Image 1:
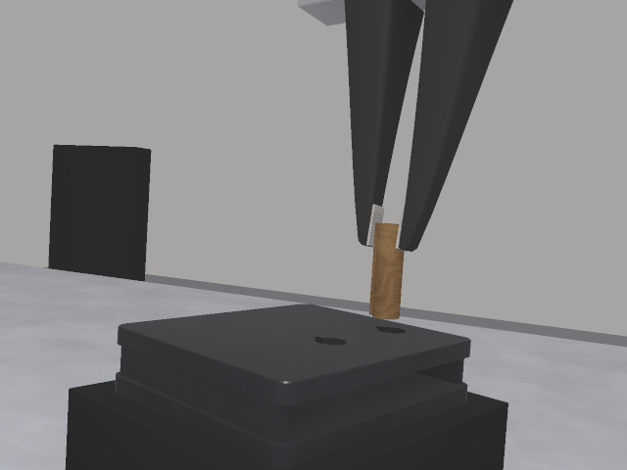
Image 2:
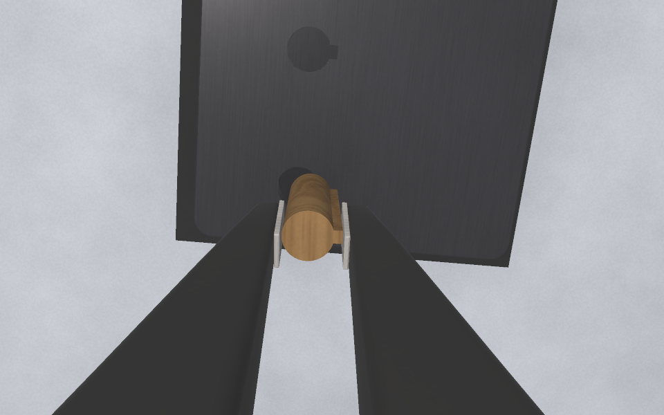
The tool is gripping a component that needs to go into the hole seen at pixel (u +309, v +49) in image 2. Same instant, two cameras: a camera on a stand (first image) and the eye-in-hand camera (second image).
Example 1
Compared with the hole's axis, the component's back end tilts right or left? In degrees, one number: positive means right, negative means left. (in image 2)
0

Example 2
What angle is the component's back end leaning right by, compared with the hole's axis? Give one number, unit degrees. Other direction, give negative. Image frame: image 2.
0

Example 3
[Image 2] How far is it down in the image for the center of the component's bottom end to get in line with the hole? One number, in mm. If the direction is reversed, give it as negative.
-37.6

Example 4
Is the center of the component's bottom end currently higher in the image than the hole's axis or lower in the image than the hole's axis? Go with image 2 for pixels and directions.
lower

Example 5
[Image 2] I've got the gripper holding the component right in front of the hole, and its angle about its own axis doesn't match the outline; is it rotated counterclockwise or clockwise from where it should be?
It's rotated 3° counterclockwise from where it should be.

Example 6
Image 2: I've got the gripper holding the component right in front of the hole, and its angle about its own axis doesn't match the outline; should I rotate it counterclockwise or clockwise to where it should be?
Rotate it 3° clockwise.

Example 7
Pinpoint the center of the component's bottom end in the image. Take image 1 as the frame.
(385, 317)

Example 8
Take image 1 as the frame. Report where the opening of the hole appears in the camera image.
(330, 341)

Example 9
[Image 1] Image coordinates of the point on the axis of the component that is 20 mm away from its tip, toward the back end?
(389, 268)

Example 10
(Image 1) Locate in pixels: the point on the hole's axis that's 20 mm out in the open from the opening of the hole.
(334, 286)

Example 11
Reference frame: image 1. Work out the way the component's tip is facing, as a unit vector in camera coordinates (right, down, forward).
[-0.06, 1.00, 0.05]

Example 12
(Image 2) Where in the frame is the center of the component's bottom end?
(310, 193)

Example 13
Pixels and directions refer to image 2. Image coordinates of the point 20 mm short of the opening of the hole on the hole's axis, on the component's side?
(307, 49)

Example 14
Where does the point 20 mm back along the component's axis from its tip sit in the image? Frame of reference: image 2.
(309, 213)

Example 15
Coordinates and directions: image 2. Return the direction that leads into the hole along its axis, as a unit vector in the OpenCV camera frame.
[-0.02, -0.26, 0.97]

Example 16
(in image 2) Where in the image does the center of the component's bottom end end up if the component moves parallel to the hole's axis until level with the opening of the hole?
(310, 189)

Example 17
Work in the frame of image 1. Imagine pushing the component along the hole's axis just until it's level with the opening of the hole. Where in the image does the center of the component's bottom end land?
(384, 328)
